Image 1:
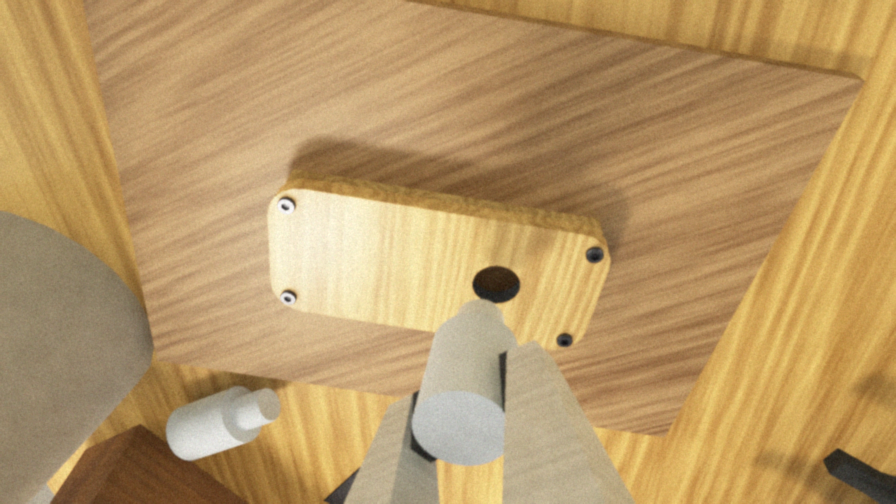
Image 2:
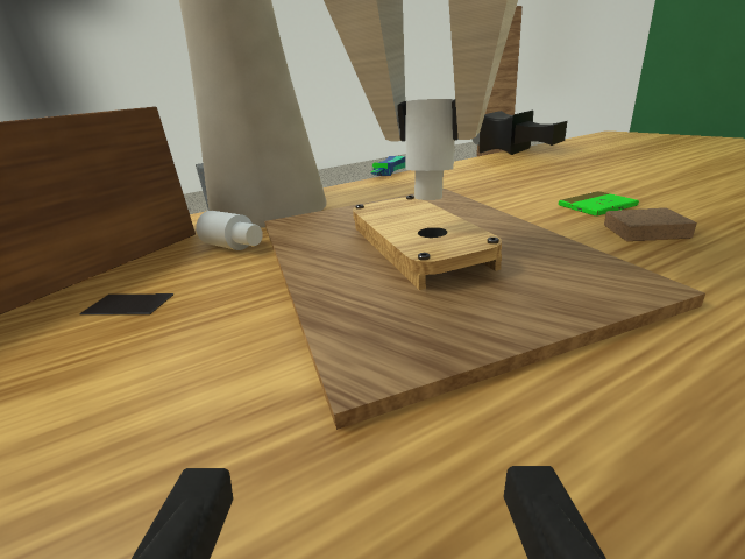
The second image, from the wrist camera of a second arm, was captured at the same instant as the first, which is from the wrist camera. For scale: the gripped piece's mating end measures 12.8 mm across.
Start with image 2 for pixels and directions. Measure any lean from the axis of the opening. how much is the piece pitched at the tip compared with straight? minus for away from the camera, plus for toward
+7°

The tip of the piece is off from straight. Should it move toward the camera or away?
away

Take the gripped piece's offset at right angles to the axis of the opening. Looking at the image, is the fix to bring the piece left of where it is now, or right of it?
The fix is to bring it right.

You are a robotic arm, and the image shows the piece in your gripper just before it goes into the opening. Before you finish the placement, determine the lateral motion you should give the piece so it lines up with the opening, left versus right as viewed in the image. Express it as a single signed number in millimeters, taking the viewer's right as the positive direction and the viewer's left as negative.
+2 mm

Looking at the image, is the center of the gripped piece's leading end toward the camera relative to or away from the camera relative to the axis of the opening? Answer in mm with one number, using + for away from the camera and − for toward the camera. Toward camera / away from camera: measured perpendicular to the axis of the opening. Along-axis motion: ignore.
4

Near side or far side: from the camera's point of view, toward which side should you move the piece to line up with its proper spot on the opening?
Near side

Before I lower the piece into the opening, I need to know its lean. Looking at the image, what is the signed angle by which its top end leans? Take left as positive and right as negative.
-3°

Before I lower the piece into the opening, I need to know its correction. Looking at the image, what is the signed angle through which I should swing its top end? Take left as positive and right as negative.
3°

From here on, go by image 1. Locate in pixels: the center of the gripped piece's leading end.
[480, 317]

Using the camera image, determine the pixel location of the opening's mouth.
[496, 285]

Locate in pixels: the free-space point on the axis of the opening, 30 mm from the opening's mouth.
[494, 359]

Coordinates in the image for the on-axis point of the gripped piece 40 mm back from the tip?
[462, 426]

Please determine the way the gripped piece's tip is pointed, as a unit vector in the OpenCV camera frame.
[0.13, -0.49, 0.86]

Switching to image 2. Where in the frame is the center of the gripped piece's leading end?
[428, 198]

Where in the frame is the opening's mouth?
[432, 232]

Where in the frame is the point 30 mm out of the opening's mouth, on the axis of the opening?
[431, 167]

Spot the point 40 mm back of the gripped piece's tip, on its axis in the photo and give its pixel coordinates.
[431, 103]

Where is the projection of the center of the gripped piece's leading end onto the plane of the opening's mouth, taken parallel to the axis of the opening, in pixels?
[428, 229]

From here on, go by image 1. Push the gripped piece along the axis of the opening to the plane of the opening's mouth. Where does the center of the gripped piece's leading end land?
[482, 282]

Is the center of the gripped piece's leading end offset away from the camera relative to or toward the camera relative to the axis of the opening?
Toward
